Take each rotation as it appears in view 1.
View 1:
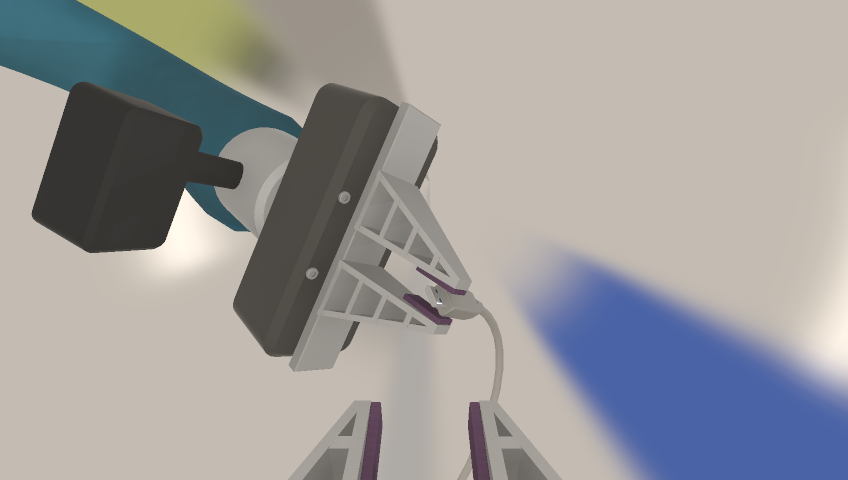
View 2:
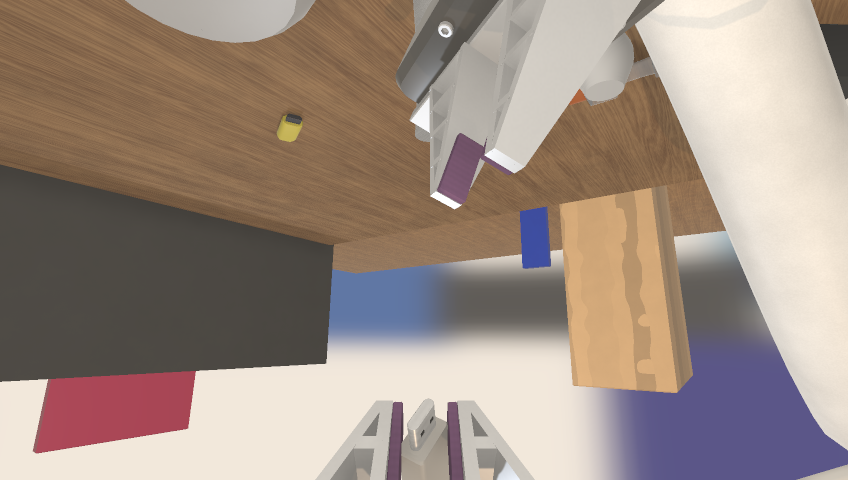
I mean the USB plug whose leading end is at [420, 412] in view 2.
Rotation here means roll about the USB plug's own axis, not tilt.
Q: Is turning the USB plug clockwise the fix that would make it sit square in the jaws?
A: No
